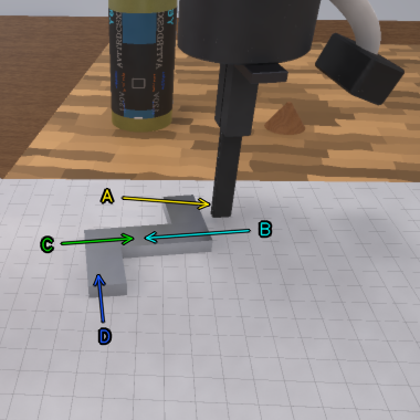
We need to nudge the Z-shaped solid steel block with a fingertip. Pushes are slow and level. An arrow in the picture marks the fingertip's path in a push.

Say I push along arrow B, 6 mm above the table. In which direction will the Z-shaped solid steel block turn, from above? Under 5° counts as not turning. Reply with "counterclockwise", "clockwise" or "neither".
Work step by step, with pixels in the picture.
The push goes from [248, 230] to [146, 238].
In the picture, it goes mostly left.
The center of mass is at [146, 240].
The push's line passes through the center of mass.
Pushing left, through the center of mass, slides it with almost no turn.
Answer: neither
